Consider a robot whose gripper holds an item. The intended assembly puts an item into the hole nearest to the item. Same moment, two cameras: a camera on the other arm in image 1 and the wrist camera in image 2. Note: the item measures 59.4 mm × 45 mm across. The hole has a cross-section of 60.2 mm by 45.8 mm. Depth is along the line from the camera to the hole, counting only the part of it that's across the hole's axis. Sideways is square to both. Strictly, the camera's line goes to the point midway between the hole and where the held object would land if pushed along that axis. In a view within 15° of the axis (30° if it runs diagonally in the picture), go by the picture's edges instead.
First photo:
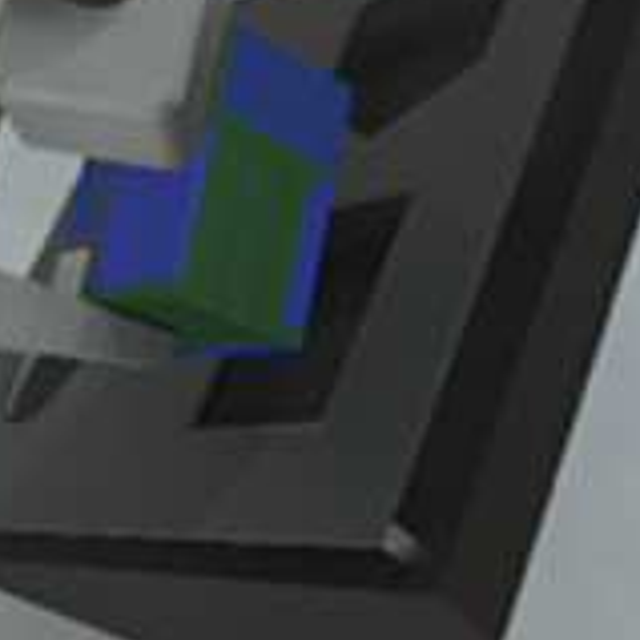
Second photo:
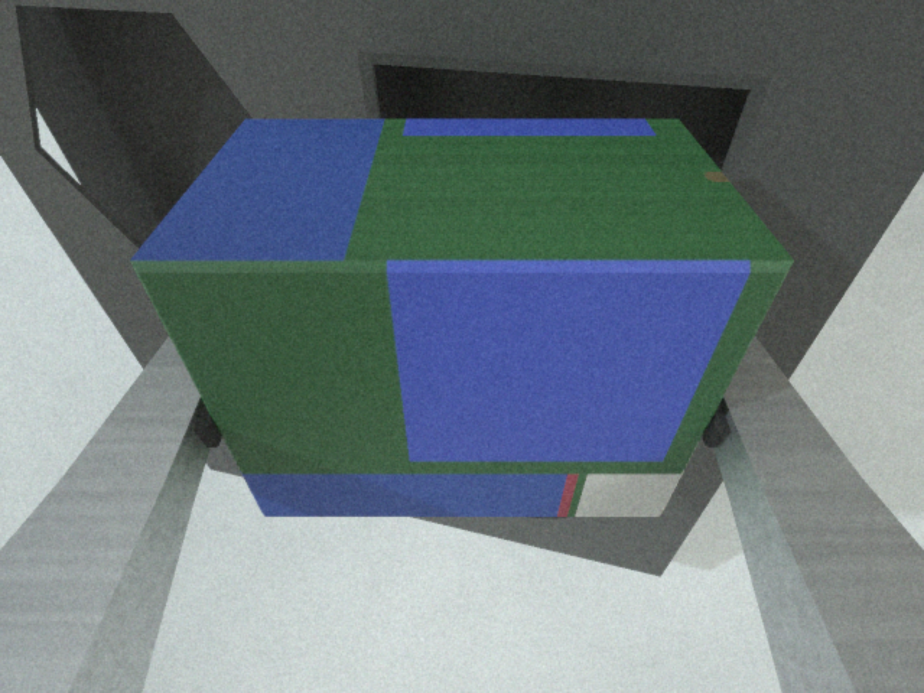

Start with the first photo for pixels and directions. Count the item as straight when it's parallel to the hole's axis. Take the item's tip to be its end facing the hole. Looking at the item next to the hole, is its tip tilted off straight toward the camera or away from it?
Its tip is tilted off away from the camera.
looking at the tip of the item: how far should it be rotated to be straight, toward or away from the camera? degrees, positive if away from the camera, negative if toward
-9°
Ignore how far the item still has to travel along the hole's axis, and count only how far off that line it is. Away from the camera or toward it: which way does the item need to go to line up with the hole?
toward
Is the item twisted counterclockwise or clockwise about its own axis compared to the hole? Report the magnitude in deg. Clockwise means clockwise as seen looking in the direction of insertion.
clockwise, 1 degree
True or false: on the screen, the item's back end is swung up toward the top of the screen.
False
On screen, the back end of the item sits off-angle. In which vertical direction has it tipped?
Down
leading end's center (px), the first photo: (259, 228)
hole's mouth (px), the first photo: (297, 309)
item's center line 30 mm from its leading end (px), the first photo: (156, 179)
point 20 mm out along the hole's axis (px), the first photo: (237, 261)
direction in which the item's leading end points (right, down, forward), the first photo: [0.75, 0.31, 0.59]
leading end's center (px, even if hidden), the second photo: (462, 254)
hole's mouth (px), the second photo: (535, 207)
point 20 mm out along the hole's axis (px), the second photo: (517, 269)
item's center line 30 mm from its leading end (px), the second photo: (462, 388)
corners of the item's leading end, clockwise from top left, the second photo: (254, 122), (669, 122), (609, 348), (314, 348)
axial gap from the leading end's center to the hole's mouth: 19 mm
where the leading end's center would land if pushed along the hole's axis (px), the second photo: (486, 199)
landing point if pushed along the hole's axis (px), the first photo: (313, 274)
